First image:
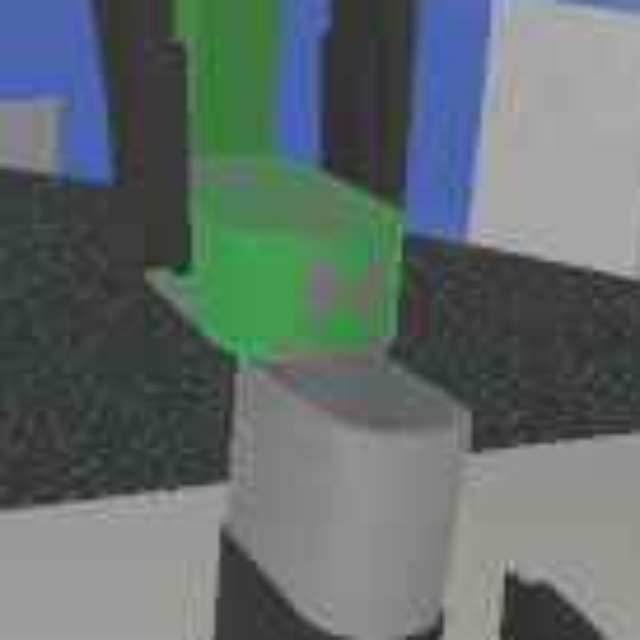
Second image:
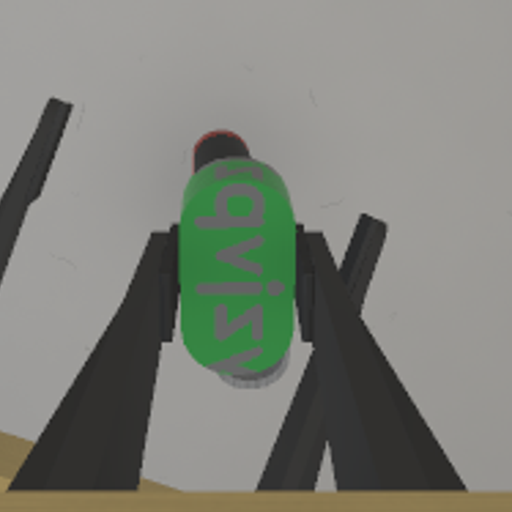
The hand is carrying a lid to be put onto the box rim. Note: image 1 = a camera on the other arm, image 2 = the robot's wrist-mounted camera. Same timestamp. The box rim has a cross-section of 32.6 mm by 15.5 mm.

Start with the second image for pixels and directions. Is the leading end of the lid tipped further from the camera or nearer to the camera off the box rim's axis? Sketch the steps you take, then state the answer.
If it were straight, the lid would be seen about 21° from end-on
It's seen about 24° from end-on
Its back end leans 24 - 21 = 3° further from the camera, so its leading end points nearer to the camera
Final answer: nearer
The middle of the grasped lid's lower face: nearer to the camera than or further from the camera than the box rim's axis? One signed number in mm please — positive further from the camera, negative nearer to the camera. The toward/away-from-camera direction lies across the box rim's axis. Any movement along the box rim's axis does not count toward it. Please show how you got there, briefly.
The second image: leading end at [236, 250], box rim at [251, 314]
The first image: leading end at [263, 303], box rim at [348, 378]
Let g be the gap along the axis, d the offset away from the second image's camera, and s the offset to the right in the second image
s ≈ -0.1 mm
In the second image it looks -12.2 mm out along the axis: 0.43 g + 0.9 d = -12.2
In the first image it looks 7.3 mm out along the axis: 0.95 g - 0.23 d + 0.21 s = 7.3
Solving: g = 4.0 mm, d = -15.5 mm
Final answer: -15.5
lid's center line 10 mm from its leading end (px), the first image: [267, 217]
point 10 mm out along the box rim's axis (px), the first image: [358, 283]
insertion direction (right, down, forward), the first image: [-0.06, 0.91, 0.41]
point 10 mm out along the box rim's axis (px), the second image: [256, 337]
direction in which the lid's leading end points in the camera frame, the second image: [-0.02, -0.30, 0.95]
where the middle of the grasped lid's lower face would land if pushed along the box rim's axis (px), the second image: [234, 243]
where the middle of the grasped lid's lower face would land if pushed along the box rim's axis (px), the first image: [261, 336]
